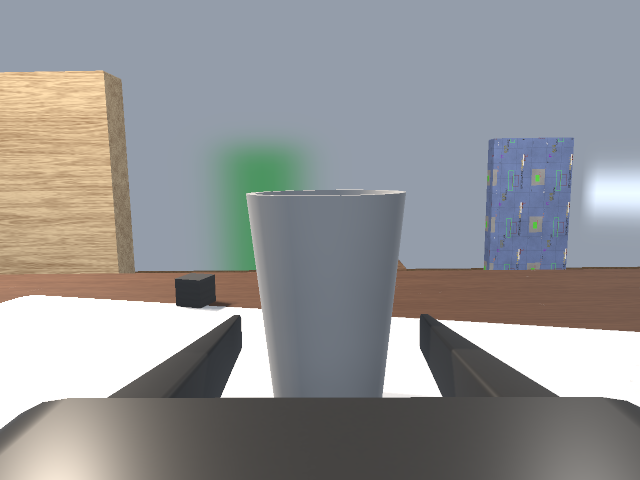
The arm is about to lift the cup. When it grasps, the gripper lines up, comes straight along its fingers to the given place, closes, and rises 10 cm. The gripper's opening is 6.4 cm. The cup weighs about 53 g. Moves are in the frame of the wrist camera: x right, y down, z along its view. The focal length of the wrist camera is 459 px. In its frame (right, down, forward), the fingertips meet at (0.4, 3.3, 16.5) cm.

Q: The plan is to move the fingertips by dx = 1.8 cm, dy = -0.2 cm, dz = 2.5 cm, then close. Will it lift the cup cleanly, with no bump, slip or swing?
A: No.

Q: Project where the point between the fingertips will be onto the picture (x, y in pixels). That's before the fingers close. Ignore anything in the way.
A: (373, 313)

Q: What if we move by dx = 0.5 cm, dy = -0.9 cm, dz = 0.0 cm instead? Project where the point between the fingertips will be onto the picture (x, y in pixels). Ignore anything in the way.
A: (343, 307)

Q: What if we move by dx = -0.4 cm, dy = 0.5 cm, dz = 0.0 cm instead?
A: (320, 344)

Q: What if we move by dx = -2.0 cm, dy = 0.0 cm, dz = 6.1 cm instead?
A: (287, 306)

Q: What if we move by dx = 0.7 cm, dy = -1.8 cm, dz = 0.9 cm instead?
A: (348, 277)
